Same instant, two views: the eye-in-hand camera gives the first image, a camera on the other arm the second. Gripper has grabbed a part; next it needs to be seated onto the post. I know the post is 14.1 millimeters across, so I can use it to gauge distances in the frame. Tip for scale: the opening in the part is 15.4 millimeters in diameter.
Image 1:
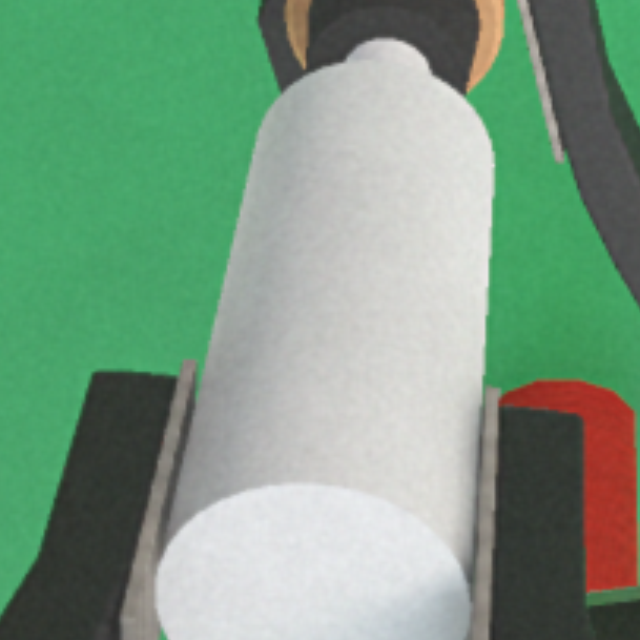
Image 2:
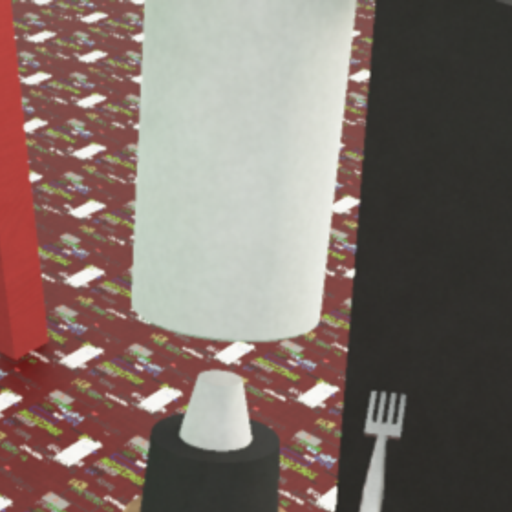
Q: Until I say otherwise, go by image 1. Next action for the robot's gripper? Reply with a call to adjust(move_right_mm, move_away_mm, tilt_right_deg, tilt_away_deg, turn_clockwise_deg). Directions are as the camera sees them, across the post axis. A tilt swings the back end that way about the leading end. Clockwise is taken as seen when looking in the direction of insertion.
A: adjust(0.0, 0.0, 0, 0, 0)
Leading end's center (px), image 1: (374, 163)
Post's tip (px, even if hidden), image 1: (380, 117)
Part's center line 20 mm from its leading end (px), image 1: (352, 323)
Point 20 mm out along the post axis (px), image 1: (360, 267)
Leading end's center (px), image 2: (225, 312)
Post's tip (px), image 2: (220, 378)
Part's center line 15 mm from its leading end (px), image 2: (238, 147)
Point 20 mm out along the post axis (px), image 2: (237, 165)
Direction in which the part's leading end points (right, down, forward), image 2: [-0.10, 0.88, 0.46]
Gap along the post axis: 6.5 mm
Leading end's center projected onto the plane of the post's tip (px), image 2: (220, 378)
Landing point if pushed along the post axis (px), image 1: (380, 117)
